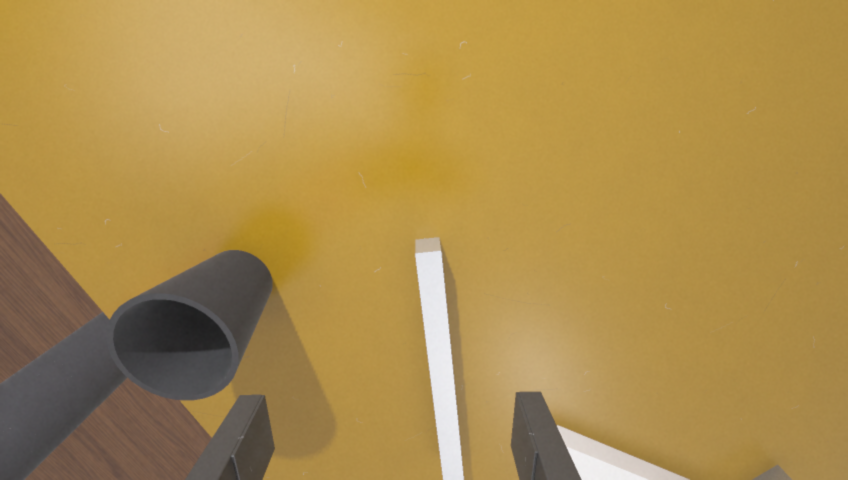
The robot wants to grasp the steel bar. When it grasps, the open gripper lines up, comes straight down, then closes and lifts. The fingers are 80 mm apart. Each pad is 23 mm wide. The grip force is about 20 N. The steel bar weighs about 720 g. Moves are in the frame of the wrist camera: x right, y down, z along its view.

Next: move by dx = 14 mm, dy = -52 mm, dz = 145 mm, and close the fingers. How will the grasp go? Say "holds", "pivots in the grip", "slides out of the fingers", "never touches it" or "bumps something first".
pivots in the grip

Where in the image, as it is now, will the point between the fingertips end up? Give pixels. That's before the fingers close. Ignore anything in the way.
(428, 250)

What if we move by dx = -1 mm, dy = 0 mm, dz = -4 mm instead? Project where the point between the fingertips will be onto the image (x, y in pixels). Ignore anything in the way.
(388, 427)

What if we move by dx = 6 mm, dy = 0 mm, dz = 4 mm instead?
(411, 414)

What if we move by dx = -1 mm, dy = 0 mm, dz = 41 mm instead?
(397, 378)

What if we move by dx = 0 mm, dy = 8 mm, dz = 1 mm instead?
(392, 444)

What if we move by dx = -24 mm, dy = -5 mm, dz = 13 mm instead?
(329, 389)

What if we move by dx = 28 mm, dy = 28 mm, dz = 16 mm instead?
(471, 476)

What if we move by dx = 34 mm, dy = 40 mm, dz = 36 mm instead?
(479, 476)
